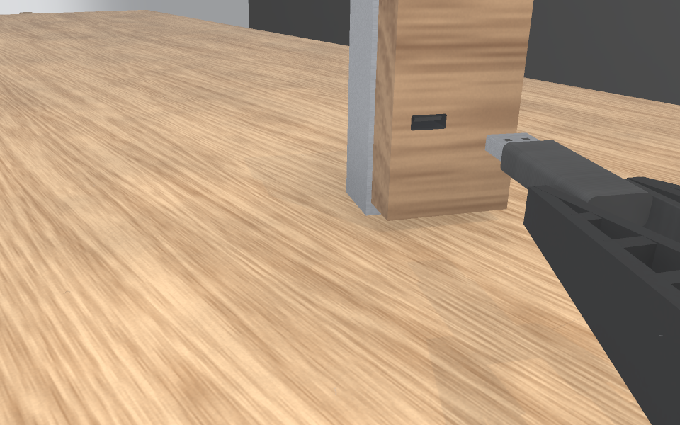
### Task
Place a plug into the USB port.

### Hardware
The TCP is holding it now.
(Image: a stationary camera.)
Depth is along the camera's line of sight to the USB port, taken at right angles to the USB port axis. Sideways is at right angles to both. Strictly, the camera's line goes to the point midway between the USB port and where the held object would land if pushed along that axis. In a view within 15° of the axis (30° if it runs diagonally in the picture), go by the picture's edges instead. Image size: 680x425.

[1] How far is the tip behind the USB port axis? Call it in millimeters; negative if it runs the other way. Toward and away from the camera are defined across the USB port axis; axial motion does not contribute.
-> 2.6

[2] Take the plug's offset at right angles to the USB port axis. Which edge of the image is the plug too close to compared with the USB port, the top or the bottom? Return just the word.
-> top

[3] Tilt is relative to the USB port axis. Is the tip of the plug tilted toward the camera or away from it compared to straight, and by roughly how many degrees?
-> Away from the camera, 1.7°

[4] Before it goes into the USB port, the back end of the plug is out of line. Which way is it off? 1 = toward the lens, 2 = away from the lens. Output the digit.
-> 1

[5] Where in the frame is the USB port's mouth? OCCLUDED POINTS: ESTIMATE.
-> (428, 122)

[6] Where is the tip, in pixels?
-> (505, 141)

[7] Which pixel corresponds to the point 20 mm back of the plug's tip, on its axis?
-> (544, 165)

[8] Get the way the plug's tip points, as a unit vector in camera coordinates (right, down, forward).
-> [-0.23, -0.40, 0.89]

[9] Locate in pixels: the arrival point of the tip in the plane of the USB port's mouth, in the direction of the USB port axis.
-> (444, 109)

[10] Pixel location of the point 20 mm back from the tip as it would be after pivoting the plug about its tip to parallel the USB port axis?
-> (548, 163)

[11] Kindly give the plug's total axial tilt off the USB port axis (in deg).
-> 3.3

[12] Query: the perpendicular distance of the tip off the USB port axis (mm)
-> 6.5
